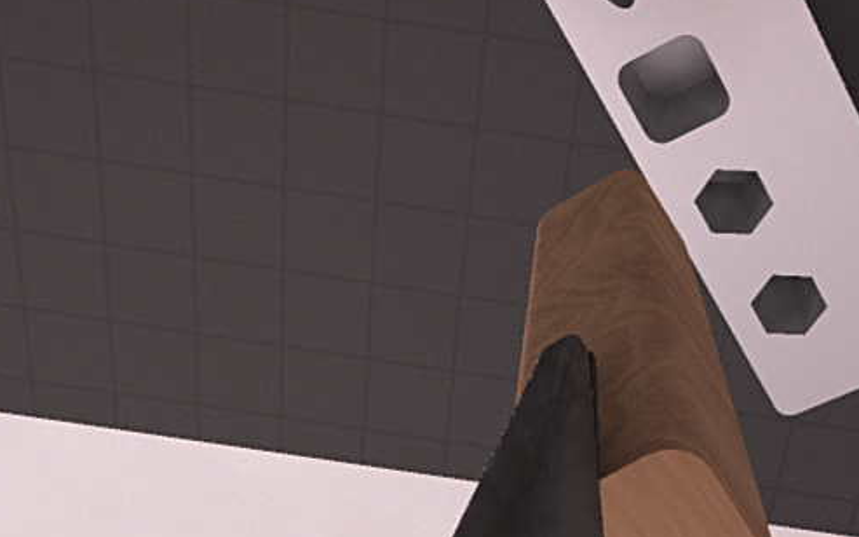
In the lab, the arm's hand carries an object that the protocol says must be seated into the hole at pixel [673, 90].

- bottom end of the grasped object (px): (612, 242)
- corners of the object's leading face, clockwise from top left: (528, 223), (634, 159), (696, 261), (592, 321)
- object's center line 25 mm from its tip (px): (616, 287)
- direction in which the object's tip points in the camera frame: [-0.01, -0.32, 0.95]
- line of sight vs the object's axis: 17°
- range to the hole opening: 28.9 cm
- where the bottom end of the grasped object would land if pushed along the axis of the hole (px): (626, 100)
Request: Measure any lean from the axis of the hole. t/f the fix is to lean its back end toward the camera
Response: false
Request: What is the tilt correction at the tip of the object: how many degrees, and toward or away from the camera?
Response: 8° toward the camera
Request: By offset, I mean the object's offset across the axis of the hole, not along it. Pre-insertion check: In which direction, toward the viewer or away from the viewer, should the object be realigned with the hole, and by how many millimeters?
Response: Toward the viewer, 3.0 mm
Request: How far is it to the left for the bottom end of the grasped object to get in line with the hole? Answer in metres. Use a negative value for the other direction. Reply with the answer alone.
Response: -0.0116
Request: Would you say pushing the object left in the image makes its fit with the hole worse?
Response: Yes
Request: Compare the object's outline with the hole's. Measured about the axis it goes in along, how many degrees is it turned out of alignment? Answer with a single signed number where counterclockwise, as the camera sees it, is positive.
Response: +3 degrees
